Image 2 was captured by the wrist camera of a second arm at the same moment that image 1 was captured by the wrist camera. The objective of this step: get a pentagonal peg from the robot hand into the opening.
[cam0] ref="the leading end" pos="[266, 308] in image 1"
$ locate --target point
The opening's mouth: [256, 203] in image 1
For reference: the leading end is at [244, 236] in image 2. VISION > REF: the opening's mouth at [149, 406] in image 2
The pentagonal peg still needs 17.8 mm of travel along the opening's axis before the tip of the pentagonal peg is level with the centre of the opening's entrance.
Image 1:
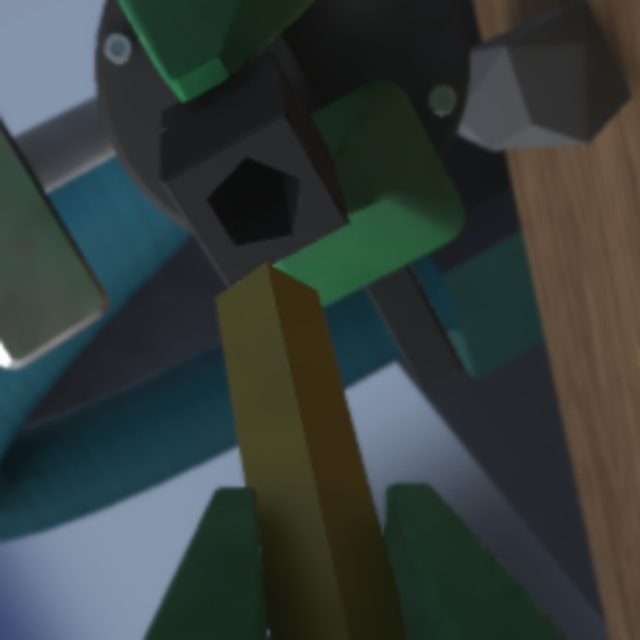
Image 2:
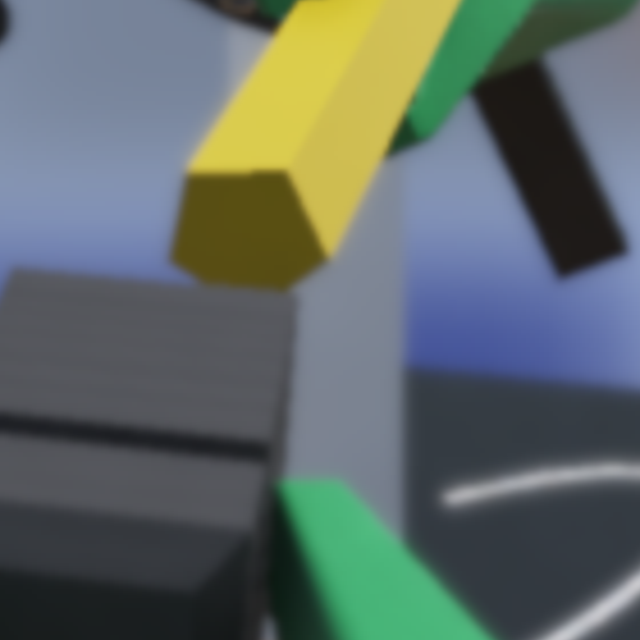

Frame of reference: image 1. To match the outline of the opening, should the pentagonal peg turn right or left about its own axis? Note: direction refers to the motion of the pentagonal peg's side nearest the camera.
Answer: left
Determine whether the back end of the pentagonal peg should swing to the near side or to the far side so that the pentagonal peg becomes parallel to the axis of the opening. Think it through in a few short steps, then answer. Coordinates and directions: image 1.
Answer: Leading end at [266, 308]
30 mm back along its center line: [311, 522]
If it were straight, that would be at [290, 486]
The difference has a component of 40.1 px to the far side
At about 11.0 px/mm, that's 40.1 / 11.0 = 3.6 mm
Its back end leans asin(3.6 / 30) = 7° that way, so its leading end points to the near side
Final answer: near side
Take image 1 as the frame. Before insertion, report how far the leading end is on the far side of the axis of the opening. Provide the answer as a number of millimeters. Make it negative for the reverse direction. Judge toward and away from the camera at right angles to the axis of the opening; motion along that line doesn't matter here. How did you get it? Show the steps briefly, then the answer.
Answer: Image 1: leading end at [266, 308], opening at [256, 203]
Image 2: leading end at [244, 236], opening at [149, 406]
Let g be the gap along the axis, d the offset away from image 1's camera, and s the offset to the right in image 1
s ≈ -0.4 mm
In image 1 it looks 9.7 mm out along the axis: 0.38 g + 0.93 d = 9.7
In image 2 it looks 2.4 mm across the axis (right is positive): 0.83 d + 0.56 s = 2.4
Solving: g = 17.8 mm, d = 3.2 mm
Final answer: 3.2
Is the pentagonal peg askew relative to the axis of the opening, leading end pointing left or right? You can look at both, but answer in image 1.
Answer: left
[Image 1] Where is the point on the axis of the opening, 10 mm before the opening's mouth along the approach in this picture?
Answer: [261, 243]
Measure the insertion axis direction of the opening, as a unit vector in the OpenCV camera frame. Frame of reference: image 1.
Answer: [-0.02, -0.50, 0.87]
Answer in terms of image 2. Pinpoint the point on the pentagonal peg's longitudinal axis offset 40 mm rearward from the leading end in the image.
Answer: [377, 6]
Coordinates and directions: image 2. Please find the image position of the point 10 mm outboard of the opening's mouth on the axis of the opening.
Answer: [175, 317]
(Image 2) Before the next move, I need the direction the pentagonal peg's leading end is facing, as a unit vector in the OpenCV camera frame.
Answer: [-0.35, 0.42, -0.84]
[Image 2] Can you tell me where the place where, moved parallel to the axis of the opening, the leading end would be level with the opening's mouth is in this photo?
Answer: [205, 385]
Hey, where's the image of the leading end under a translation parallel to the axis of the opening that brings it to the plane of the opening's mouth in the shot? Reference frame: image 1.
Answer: [256, 232]
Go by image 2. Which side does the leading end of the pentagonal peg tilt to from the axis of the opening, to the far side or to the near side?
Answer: far side
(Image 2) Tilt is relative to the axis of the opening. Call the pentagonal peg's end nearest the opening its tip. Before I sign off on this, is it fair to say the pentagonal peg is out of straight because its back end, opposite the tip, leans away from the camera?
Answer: No
